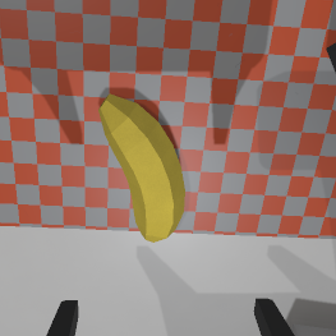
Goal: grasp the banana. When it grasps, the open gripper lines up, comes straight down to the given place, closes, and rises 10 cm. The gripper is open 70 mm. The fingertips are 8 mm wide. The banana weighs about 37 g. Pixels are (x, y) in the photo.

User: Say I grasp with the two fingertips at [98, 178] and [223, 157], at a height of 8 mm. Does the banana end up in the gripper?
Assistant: Yes
